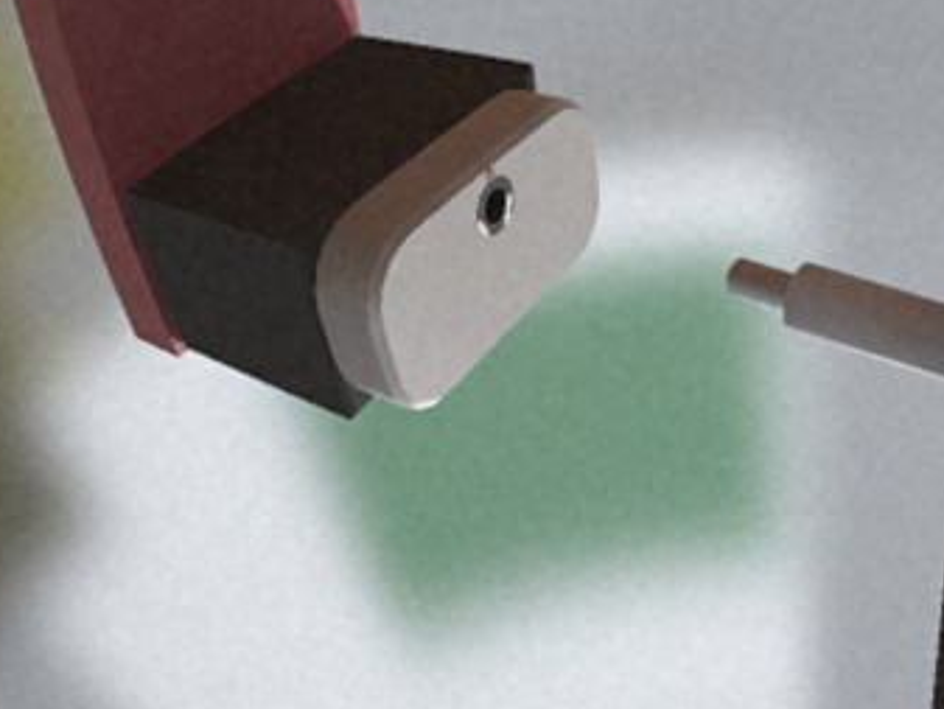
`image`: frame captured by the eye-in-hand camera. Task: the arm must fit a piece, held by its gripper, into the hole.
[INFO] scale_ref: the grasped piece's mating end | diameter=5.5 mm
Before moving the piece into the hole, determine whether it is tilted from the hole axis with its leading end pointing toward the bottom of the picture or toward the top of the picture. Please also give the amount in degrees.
2 deg up

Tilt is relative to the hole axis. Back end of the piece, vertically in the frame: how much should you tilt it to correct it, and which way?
2°, up

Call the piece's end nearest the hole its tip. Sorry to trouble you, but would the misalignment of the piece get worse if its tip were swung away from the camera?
Yes

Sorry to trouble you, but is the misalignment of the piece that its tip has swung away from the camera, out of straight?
Yes

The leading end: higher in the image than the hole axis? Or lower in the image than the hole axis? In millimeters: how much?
1 mm lower

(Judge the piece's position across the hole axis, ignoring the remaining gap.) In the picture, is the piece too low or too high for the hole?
It's too low in the picture.

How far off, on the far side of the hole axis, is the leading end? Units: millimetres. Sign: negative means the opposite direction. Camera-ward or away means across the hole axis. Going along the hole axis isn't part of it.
-2

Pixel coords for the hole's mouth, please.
[495, 205]

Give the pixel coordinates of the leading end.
[732, 274]

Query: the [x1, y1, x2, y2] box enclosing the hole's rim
[484, 187, 506, 224]

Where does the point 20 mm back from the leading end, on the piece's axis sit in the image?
[858, 314]

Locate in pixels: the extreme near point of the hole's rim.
[485, 203]

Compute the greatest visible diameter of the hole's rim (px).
38

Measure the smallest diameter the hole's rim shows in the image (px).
21

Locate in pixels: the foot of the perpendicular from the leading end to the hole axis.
[739, 268]

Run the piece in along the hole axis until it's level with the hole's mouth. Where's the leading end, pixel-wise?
[487, 210]

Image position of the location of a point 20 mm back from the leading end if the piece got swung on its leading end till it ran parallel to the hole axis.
[864, 309]

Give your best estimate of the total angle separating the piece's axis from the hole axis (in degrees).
6
